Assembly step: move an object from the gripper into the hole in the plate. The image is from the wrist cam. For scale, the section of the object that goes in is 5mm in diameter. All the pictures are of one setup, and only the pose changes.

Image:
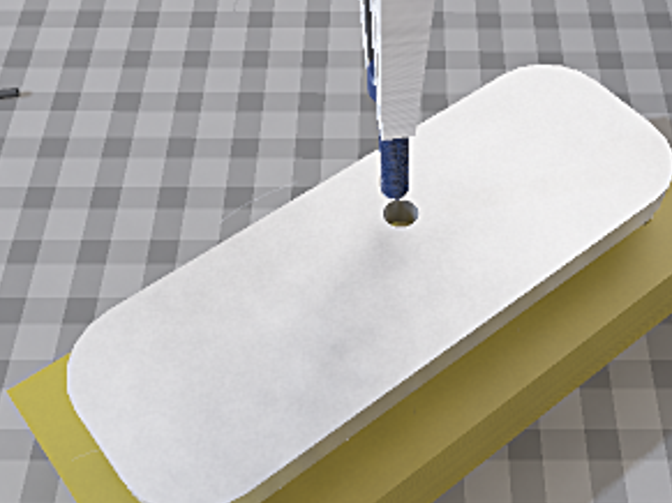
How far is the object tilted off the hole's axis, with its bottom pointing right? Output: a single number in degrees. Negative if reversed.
0
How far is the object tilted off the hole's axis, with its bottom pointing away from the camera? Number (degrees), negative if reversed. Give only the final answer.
1
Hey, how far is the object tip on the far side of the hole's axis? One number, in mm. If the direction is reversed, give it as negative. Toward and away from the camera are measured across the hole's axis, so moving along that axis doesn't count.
-0.4

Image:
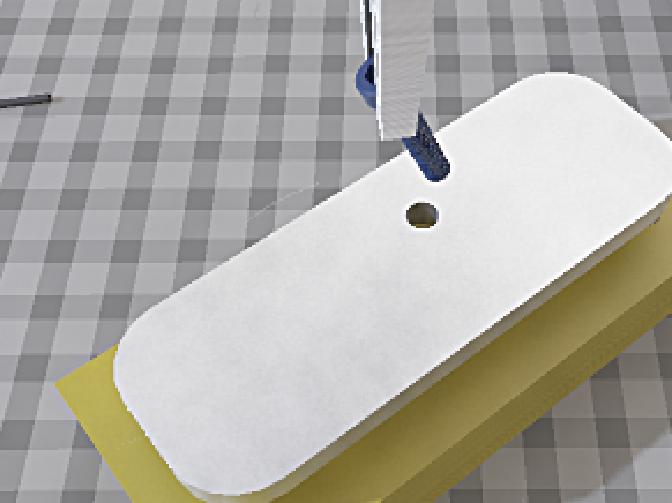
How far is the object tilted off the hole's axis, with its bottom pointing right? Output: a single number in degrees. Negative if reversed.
20
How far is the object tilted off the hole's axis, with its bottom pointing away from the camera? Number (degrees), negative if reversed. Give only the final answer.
8
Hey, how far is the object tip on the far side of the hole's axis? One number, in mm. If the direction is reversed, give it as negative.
-3.1

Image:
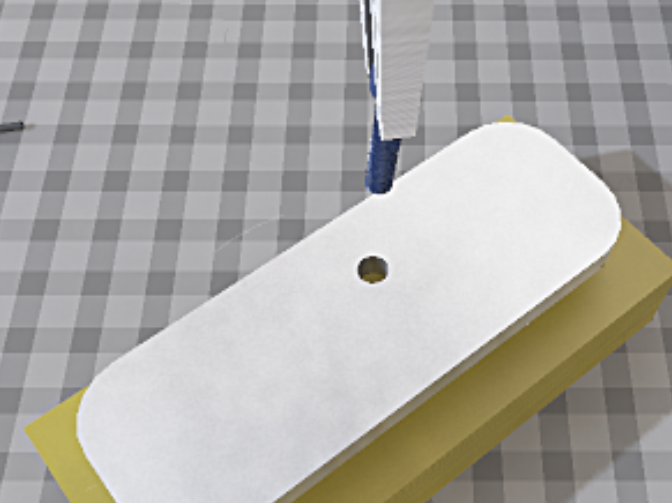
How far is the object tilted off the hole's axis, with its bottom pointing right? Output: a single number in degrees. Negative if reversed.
-7
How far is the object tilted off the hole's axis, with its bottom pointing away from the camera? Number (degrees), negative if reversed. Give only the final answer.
0
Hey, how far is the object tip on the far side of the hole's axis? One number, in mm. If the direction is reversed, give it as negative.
0.8

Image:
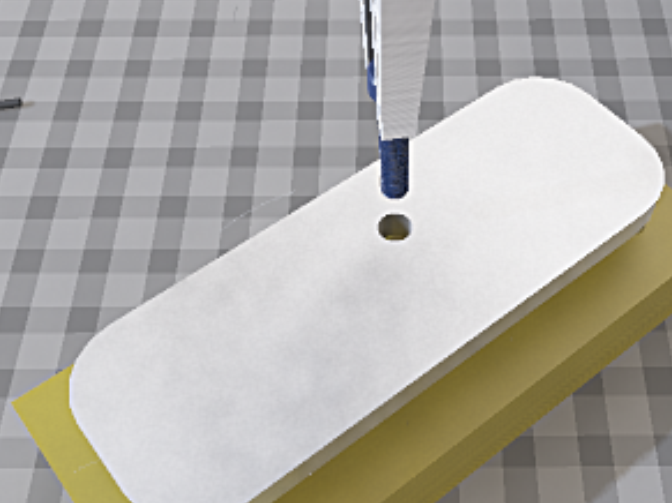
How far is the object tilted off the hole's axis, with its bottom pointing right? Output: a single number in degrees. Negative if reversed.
0
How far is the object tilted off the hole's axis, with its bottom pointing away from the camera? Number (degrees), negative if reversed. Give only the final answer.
0
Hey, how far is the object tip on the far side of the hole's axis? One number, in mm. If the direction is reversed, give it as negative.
0.0

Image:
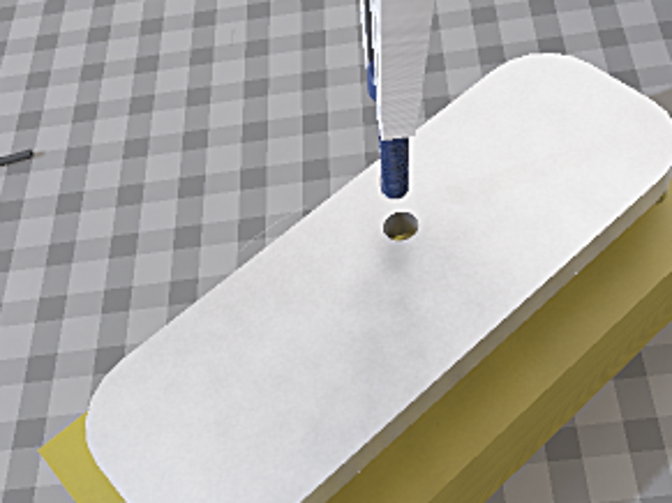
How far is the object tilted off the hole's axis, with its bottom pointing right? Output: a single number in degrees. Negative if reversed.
-7
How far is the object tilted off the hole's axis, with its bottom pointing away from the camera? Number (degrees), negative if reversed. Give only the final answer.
2
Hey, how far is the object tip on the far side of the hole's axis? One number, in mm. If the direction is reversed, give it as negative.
3.2
